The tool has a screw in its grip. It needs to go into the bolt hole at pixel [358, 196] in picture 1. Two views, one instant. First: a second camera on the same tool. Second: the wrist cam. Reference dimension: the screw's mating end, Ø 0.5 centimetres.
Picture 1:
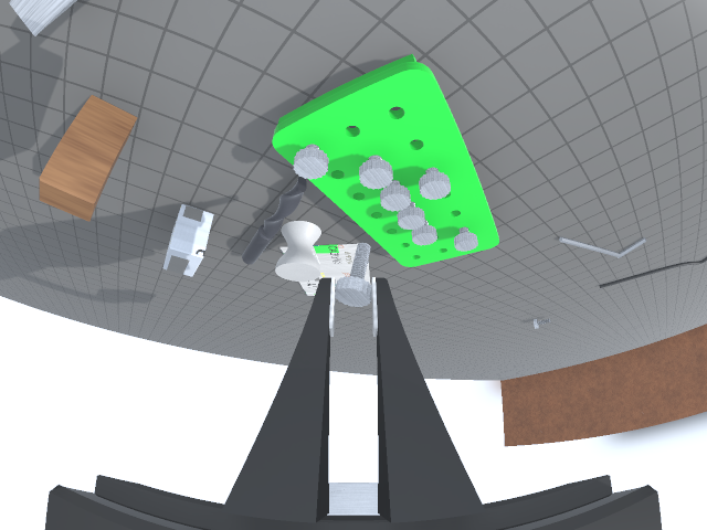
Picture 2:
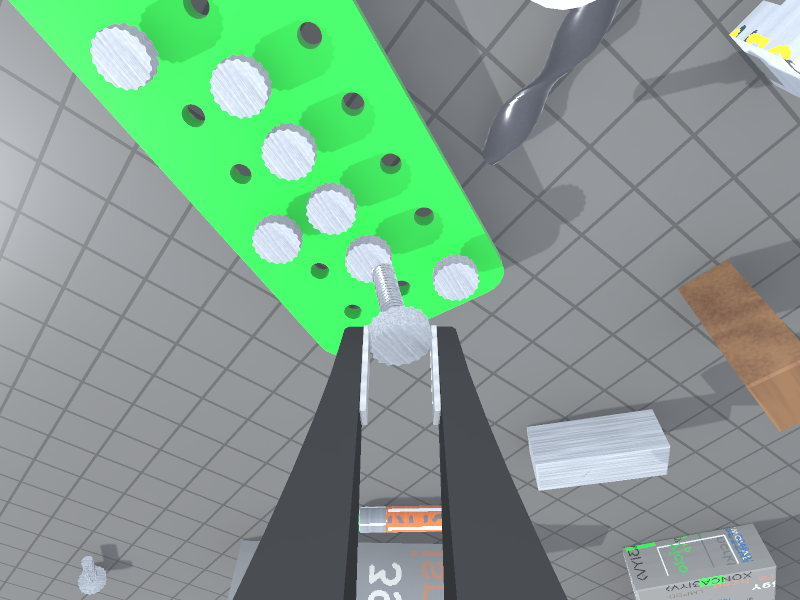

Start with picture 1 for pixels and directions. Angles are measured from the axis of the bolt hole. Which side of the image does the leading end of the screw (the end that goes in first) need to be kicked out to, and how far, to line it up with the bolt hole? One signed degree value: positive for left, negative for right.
11.2°

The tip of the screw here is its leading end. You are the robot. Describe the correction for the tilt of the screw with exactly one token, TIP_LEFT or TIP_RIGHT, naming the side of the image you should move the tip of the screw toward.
TIP_LEFT

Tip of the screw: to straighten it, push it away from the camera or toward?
Toward

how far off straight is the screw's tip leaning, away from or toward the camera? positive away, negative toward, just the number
+9.1°

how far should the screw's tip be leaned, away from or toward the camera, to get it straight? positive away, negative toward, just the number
-9.1°

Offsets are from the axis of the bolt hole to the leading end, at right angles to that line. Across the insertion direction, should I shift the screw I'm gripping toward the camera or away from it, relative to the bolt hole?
I should shift it away from the camera.

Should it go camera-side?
No.

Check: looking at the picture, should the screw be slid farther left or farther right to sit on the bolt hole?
Farther left

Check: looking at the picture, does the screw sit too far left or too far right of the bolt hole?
Too far right
